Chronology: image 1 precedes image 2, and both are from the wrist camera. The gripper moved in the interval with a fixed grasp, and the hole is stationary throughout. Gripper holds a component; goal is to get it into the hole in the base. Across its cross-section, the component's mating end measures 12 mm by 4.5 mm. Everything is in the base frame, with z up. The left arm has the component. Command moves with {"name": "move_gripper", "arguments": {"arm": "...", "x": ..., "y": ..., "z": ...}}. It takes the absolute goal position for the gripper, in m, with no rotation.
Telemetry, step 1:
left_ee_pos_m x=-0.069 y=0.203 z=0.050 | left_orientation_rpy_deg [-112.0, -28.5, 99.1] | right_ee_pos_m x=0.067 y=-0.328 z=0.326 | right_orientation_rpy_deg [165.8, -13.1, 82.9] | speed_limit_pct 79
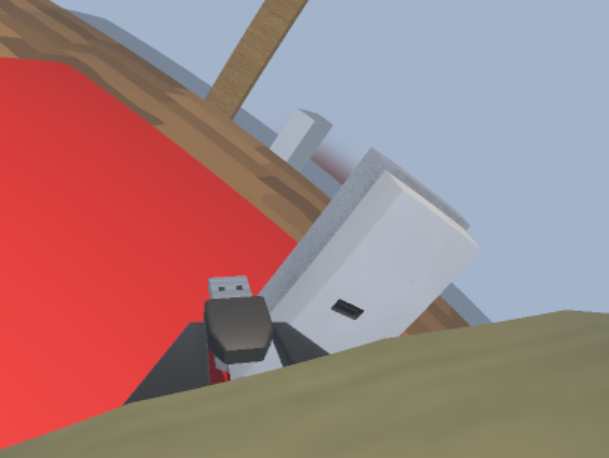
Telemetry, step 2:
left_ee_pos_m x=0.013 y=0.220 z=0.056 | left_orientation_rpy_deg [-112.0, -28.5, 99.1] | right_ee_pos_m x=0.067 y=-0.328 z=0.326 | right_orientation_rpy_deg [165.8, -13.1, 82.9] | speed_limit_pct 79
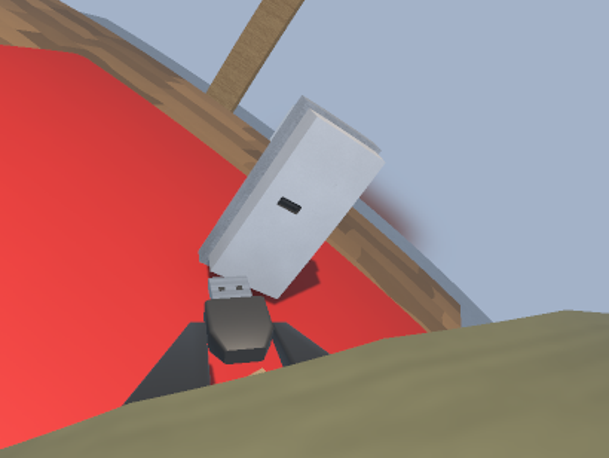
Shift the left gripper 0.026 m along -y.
{"name": "move_gripper", "arguments": {"arm": "left", "x": 0.013, "y": 0.194, "z": 0.056}}

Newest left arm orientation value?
[-112.0, -28.5, 99.1]
